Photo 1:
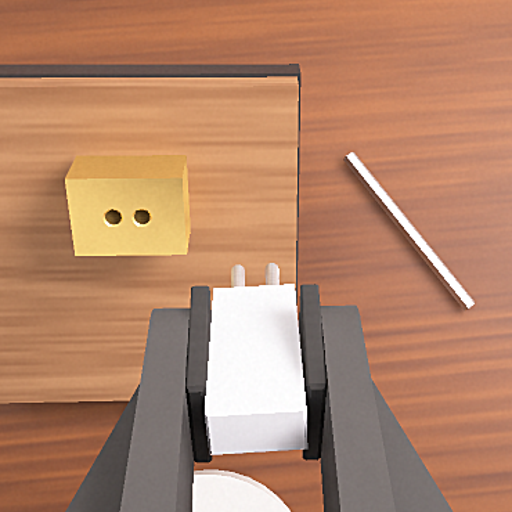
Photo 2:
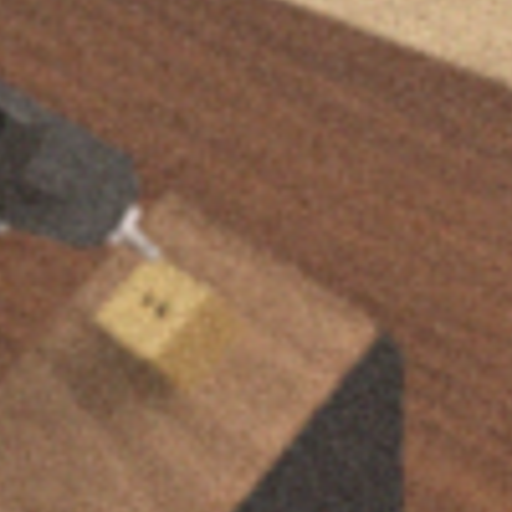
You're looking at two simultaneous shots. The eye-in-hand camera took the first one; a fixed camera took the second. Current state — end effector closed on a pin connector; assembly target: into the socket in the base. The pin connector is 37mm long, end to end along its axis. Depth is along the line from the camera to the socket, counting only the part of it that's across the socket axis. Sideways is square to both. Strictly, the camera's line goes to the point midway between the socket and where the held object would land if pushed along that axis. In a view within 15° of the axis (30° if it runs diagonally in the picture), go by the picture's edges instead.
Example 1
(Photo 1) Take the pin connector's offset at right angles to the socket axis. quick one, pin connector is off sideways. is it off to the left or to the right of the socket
to the right
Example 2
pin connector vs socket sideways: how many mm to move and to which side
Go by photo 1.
21.5 mm, left
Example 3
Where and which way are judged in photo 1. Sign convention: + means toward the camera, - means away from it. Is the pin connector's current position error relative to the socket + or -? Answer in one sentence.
The error is +.
